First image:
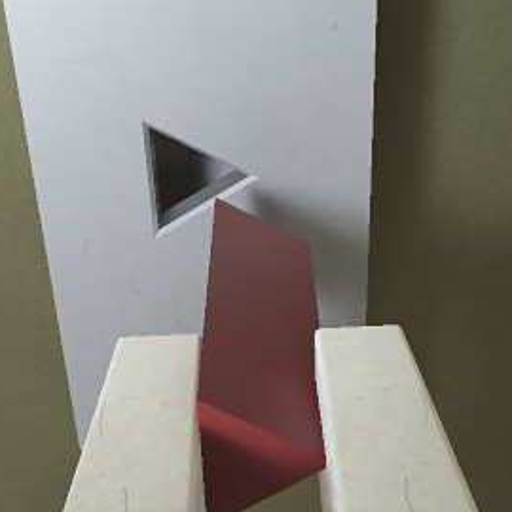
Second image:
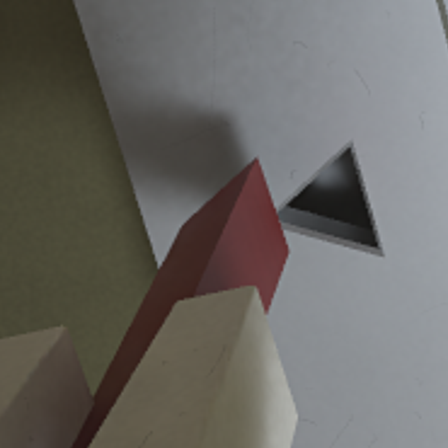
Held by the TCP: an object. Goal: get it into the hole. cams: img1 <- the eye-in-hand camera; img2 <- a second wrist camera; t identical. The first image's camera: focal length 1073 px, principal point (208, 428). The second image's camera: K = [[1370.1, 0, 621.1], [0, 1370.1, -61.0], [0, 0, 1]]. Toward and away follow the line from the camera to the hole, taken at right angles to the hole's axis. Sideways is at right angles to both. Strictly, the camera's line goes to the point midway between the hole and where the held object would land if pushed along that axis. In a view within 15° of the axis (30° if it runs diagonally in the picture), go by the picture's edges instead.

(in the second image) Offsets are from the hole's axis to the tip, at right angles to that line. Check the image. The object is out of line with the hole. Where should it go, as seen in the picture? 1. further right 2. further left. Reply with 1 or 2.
1

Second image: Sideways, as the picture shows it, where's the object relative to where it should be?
Too far left

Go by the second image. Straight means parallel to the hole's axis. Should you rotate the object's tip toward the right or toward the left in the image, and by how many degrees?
Toward the right, 4°

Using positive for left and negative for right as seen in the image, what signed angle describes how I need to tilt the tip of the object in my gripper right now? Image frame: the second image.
-4°

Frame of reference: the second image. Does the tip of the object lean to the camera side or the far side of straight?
It leans to the camera side, by 5°.
